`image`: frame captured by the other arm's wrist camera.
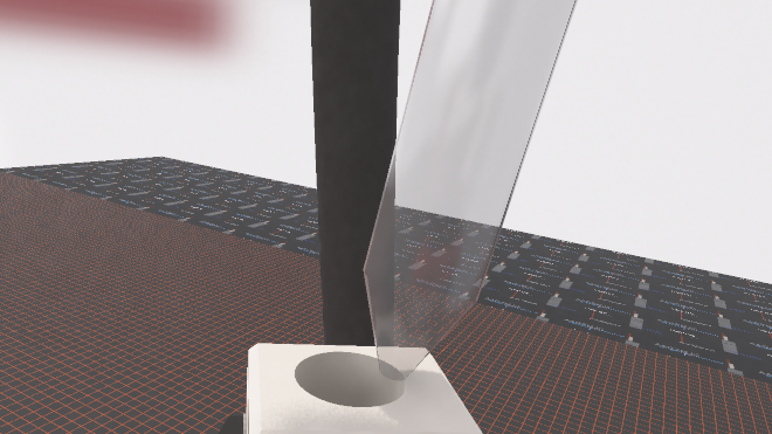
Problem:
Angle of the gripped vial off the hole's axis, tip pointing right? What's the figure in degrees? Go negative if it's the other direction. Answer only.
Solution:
-7
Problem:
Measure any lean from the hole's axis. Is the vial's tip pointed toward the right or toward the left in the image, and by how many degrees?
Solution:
Toward the left, 7°
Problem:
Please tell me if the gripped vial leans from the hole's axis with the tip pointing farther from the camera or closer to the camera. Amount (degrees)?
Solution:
3° closer
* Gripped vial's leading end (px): (392, 374)
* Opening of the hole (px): (350, 377)
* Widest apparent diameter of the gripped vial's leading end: 28 px
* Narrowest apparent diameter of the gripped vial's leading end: 11 px
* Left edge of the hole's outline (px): (295, 368)
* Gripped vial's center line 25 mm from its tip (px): (424, 267)
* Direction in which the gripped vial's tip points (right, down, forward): [-0.20, 0.92, 0.34]
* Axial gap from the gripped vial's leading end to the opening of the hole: 1 mm
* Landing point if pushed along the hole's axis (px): (391, 379)
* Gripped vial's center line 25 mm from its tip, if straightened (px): (408, 266)
